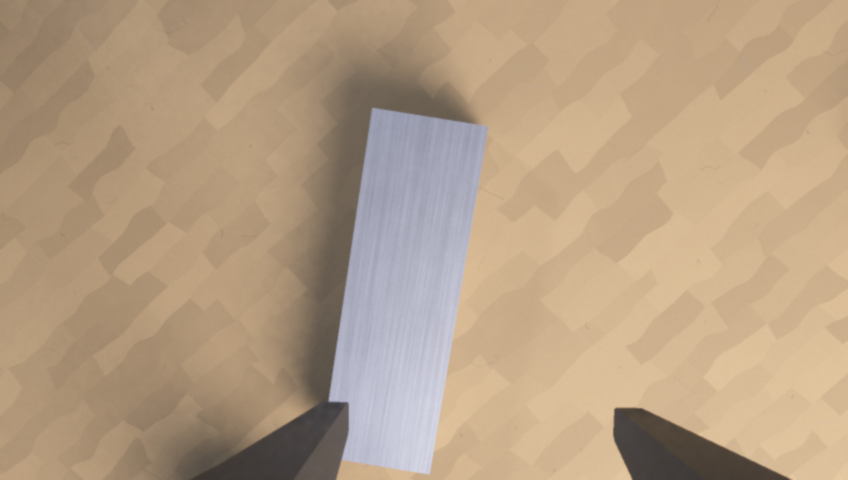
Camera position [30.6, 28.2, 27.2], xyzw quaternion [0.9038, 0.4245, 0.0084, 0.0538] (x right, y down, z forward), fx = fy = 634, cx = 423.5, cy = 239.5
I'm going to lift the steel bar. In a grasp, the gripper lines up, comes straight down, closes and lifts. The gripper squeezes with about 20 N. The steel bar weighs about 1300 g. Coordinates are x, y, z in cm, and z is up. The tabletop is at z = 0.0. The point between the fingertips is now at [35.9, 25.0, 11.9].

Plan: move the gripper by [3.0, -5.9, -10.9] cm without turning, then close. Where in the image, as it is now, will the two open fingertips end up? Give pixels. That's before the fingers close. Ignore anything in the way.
[327, 454] and [479, 458]

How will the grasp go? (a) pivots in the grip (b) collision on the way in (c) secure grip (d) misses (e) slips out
e

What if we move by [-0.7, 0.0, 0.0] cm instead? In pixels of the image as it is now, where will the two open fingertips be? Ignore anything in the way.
[330, 395] and [596, 401]

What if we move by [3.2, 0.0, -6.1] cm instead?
[433, 417] and [622, 421]

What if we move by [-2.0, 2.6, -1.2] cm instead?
[381, 281] and [633, 284]

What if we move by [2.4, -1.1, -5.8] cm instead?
[396, 424] and [588, 428]

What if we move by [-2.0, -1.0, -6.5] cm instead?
[316, 321] and [504, 324]

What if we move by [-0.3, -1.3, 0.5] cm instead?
[297, 449] and [568, 455]

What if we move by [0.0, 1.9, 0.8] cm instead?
[404, 380] and [686, 385]

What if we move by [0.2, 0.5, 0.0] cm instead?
[370, 409] and [635, 415]
